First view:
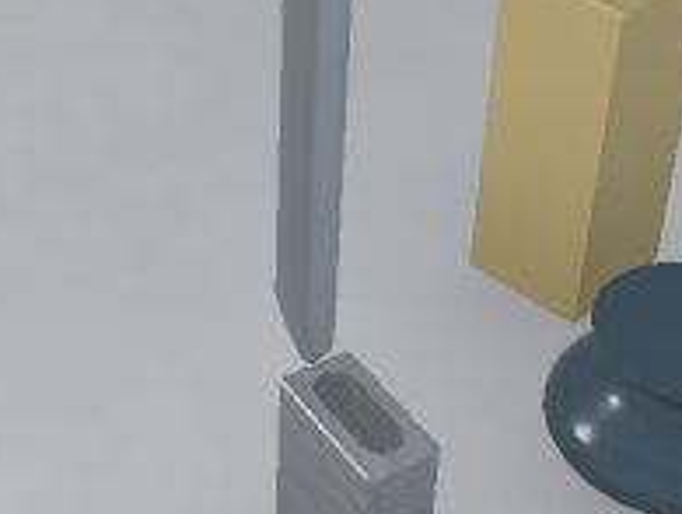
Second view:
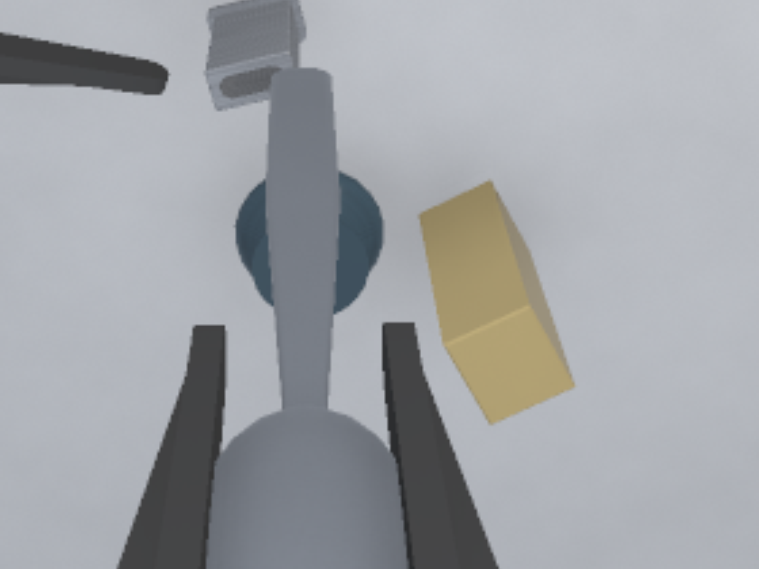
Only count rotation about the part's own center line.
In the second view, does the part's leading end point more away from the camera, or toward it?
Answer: Away
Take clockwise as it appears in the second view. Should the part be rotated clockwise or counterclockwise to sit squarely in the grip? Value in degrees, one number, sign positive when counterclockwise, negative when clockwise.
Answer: 0
